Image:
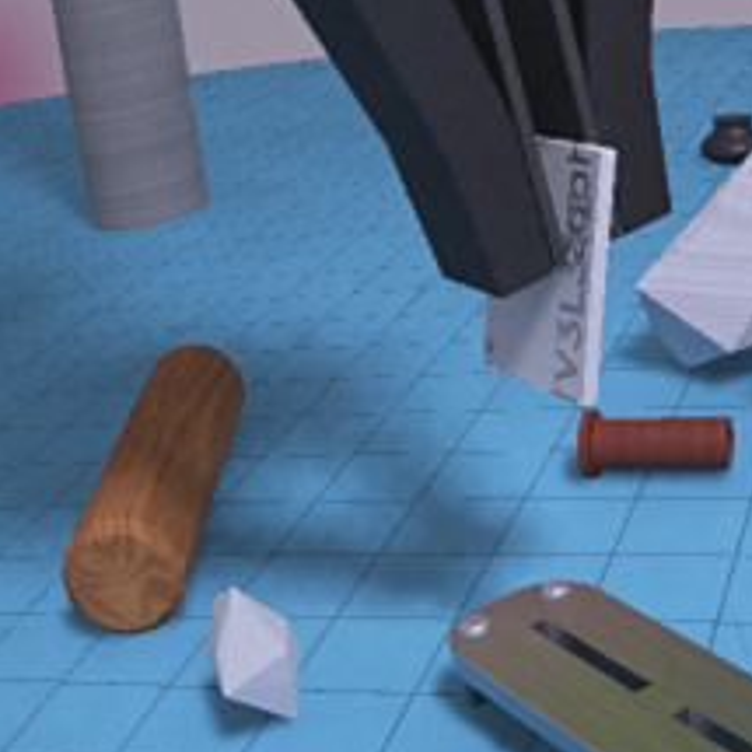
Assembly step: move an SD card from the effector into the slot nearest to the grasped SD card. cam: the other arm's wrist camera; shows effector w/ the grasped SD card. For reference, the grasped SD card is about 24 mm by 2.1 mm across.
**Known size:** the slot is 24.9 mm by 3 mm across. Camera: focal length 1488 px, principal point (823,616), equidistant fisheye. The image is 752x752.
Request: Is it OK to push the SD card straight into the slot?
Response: No. Tilt the SD card's rear end 10° left and 6° toward the camera, pivoting on its lower end. Move the SD card 1.8 mm right and 8.5 mm toward the camera. Then guide it straight in.

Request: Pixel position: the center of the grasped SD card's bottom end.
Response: (537,383)

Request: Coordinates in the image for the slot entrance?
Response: (588,654)

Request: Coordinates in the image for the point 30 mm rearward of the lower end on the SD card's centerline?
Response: (552,154)

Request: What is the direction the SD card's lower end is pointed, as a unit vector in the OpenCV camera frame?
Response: [-0.11, 0.92, 0.38]

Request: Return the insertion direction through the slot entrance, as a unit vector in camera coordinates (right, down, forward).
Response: [0.04, 0.86, 0.51]

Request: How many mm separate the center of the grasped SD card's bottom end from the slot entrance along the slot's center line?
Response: 36.7 mm

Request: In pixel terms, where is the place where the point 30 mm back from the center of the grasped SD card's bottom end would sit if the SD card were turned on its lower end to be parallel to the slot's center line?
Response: (510,160)

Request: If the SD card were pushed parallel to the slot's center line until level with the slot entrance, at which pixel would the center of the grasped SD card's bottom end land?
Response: (570,625)

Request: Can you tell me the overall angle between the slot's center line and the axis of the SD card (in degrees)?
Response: 12°
